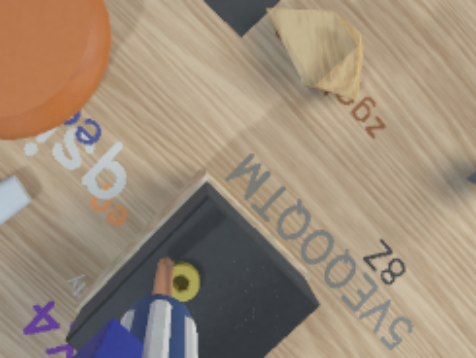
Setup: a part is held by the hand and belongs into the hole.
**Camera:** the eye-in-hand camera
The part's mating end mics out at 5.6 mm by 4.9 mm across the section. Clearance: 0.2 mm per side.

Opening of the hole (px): (180, 283)
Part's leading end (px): (165, 264)
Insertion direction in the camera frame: [-0.01, -0.29, 0.96]
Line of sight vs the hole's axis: 17°
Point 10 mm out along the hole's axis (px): (179, 293)
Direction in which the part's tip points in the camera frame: [-0.02, -0.28, 0.96]
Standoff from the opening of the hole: 2 mm
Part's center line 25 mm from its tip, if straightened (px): (162, 287)
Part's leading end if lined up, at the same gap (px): (180, 285)
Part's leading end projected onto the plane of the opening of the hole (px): (166, 263)

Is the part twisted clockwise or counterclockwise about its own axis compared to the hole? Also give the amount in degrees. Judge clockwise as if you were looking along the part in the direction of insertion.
Can't tell exactly from this view: somewhere between 22° clockwise and 7° counterclockwise. I'd look again from closer, or from another side.

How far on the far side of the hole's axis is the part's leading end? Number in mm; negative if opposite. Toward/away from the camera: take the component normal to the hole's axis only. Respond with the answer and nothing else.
-7

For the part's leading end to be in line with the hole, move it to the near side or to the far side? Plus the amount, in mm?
7 mm to the far side
